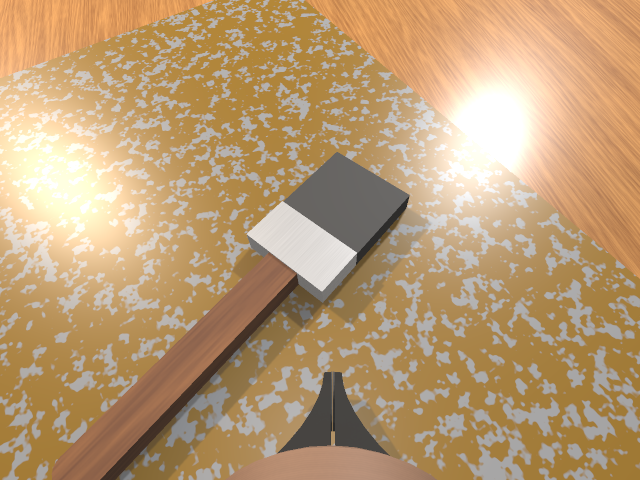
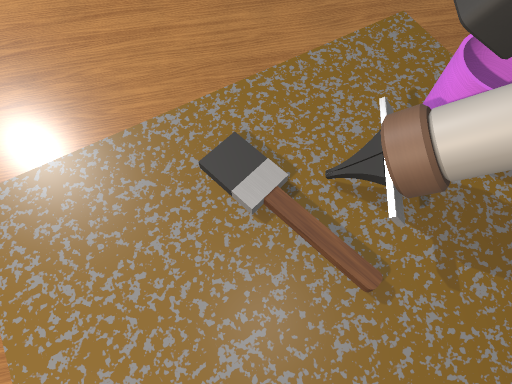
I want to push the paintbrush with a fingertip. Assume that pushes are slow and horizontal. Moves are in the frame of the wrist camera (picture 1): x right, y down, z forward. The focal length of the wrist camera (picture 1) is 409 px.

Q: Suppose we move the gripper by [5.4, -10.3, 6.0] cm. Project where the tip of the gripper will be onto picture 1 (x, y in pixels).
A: [426, 156]

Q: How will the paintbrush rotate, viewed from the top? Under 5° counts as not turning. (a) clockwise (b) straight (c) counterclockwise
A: b
